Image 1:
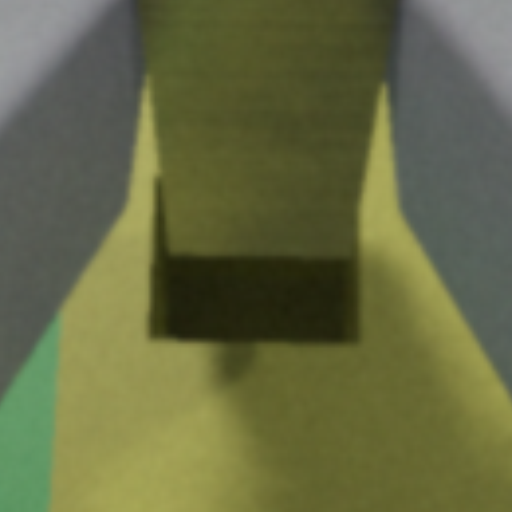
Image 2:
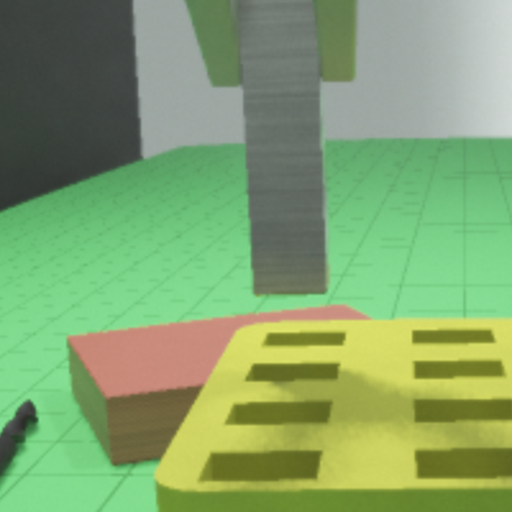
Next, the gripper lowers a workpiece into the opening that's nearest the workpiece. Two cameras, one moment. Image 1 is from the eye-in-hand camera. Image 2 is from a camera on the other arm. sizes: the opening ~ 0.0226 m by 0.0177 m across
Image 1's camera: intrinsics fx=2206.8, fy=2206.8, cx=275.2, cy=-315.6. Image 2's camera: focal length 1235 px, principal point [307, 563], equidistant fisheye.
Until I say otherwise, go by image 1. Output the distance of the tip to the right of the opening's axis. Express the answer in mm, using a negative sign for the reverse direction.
0.5

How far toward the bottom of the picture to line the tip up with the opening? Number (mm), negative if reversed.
1.9

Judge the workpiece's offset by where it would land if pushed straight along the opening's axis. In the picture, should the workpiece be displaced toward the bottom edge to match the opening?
Yes
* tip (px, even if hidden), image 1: [261, 192]
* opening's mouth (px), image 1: [255, 258]
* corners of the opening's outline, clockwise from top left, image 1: [154, 175], [360, 179], [361, 344], [147, 341]
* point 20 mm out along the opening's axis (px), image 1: [256, 211]
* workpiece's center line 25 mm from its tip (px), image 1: [263, 119]
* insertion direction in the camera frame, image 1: [-0.01, 0.47, 0.88]
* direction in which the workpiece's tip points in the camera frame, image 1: [-0.01, 0.47, 0.88]
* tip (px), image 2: [292, 290]
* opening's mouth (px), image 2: [293, 371]
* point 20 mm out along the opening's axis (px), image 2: [289, 292]
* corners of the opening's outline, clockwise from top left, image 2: [252, 364], [340, 362], [337, 379], [243, 382]
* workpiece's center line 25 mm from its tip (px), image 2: [287, 190]
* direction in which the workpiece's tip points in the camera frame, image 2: [0.04, 0.92, 0.40]
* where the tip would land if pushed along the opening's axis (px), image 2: [296, 369]
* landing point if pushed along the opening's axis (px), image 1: [260, 241]
